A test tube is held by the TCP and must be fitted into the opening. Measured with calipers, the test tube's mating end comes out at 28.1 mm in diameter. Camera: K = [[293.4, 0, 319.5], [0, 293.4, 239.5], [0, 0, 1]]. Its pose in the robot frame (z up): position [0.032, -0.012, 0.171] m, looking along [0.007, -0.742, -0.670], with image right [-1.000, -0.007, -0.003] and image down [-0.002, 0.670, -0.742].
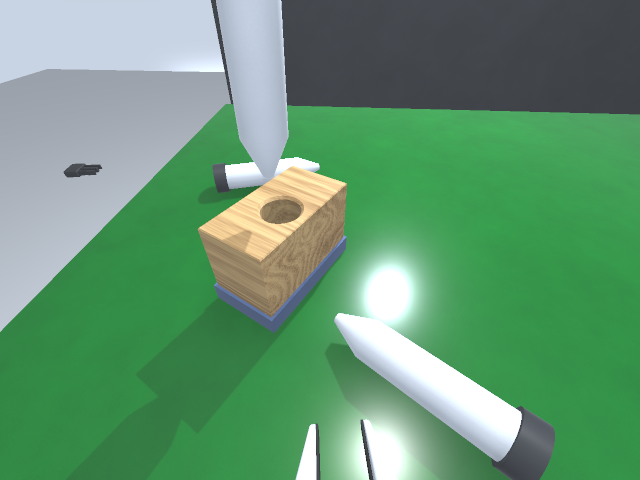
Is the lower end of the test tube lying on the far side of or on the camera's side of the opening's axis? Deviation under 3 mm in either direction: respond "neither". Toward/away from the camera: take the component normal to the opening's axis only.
neither

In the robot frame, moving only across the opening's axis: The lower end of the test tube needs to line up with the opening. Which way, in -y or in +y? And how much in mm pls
-y, 2 mm

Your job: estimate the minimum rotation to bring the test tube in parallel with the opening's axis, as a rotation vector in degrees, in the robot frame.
[0, 1, 0]

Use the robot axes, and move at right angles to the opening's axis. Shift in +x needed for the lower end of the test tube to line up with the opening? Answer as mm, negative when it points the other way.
-5

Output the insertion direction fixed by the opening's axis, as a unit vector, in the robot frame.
[0.00, 0.00, -1.00]
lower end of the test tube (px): (268, 175)
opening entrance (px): (280, 208)
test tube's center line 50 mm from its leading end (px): (258, 89)
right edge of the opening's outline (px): (301, 206)
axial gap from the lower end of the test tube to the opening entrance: 28 mm
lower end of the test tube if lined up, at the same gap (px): (276, 173)
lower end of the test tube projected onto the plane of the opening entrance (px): (273, 210)
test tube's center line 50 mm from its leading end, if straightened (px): (256, 89)
